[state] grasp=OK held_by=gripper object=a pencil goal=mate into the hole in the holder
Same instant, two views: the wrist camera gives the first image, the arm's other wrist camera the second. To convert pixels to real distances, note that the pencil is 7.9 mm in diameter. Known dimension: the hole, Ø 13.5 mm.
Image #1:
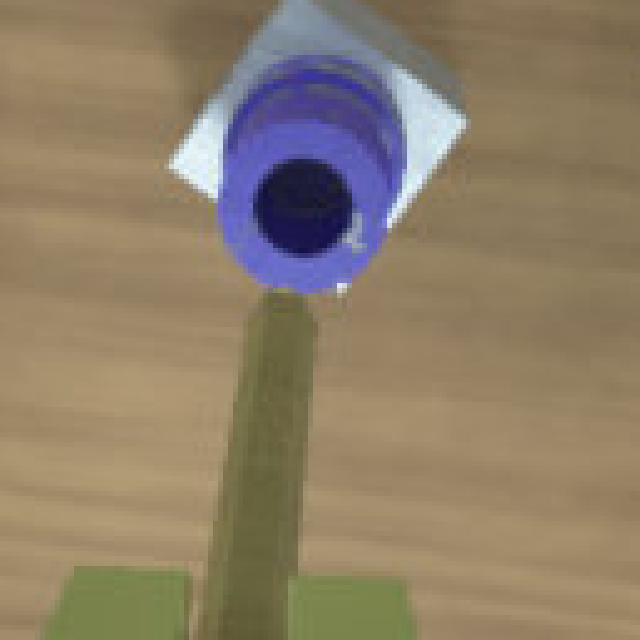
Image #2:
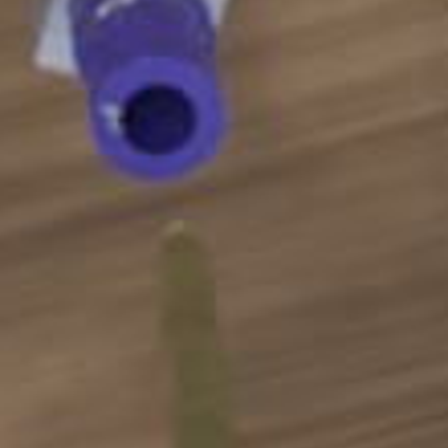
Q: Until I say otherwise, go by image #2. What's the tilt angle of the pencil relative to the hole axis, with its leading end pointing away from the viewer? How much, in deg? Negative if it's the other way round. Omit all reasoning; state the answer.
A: 5
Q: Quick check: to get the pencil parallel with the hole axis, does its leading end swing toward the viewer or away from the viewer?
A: Toward
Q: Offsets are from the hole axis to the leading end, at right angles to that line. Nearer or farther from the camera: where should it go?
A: farther
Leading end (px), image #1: (286, 287)
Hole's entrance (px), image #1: (303, 207)
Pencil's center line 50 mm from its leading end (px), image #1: (268, 434)
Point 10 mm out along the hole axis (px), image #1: (300, 221)
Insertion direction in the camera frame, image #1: [0.04, -0.35, 0.94]
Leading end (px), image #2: (176, 219)
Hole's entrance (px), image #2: (158, 119)
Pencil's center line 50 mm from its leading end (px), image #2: (194, 368)
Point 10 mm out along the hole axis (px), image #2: (162, 144)
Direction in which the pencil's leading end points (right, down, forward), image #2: [-0.02, -0.40, 0.91]
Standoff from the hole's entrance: 41.6 mm
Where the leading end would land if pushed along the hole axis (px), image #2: (155, 109)
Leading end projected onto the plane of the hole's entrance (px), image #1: (301, 222)
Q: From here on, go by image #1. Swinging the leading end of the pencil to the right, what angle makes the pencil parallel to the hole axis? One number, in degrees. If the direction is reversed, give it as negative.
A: 1
